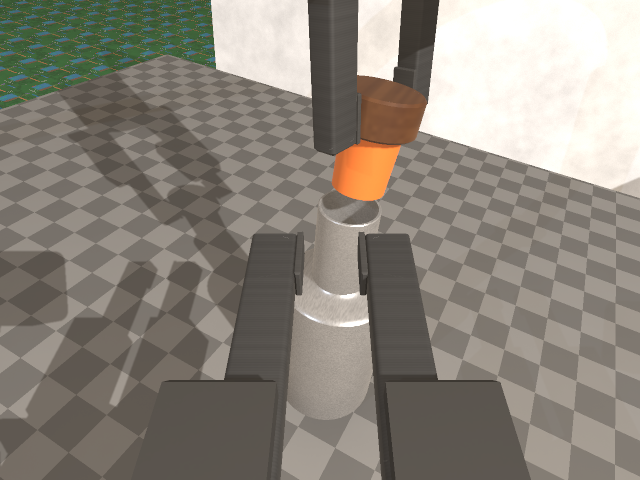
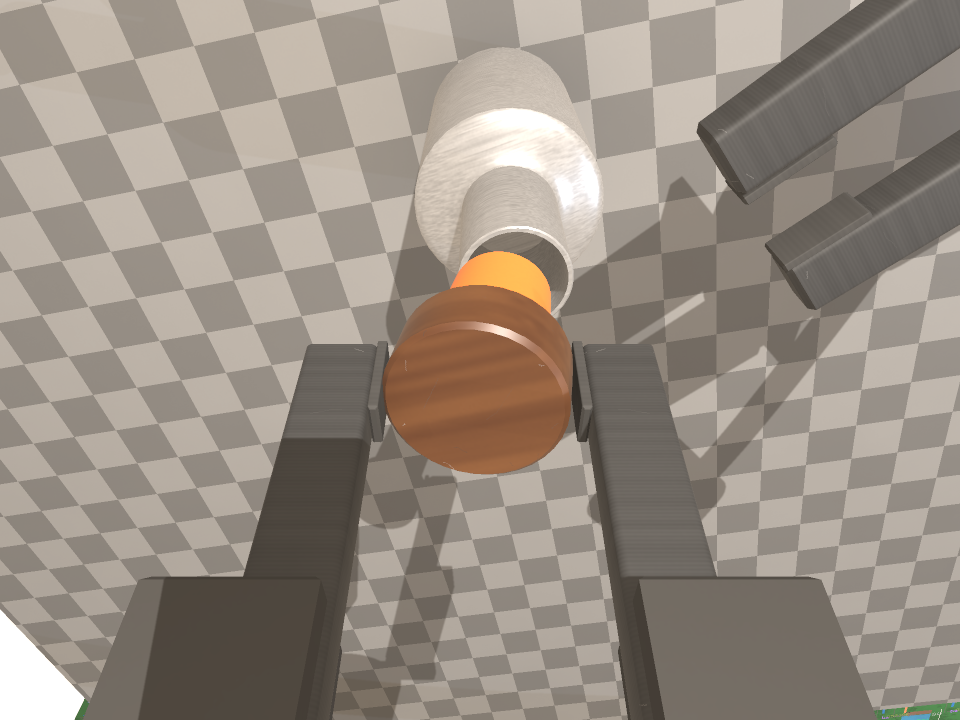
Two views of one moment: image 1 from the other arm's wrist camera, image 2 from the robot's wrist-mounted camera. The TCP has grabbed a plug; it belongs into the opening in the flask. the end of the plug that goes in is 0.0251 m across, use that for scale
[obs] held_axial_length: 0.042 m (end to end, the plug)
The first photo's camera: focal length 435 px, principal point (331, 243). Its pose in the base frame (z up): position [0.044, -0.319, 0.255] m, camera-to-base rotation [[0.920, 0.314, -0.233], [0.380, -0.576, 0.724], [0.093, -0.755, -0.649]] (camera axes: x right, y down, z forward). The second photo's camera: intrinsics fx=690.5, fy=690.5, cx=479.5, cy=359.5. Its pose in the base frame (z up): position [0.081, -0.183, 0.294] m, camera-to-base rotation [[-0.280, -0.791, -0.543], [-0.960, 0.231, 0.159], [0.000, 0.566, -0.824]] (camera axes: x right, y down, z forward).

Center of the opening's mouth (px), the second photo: (515, 280)
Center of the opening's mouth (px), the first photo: (350, 206)
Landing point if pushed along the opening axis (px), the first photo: (355, 202)
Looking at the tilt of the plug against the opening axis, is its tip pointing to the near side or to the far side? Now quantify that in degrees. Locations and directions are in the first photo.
Near side, 7°
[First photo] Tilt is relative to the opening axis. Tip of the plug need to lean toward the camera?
No
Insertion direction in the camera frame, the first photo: [-0.09, 0.75, 0.65]
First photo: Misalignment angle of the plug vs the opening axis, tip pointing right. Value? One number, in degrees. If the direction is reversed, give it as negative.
-5
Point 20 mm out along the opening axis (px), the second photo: (519, 323)
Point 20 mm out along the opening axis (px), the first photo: (356, 166)
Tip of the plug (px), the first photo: (357, 186)
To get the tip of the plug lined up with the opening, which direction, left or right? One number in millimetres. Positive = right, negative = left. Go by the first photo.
-2.1
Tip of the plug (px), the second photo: (501, 297)
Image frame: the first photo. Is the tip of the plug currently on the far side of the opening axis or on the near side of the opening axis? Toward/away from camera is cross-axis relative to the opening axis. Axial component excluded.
Far side
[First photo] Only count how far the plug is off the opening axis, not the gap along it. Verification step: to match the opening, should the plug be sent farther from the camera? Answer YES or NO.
NO
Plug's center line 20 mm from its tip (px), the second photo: (489, 343)
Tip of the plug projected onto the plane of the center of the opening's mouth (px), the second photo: (500, 280)
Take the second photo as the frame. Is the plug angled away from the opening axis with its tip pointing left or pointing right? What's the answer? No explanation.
Right
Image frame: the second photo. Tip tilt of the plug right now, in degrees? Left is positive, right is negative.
-8°
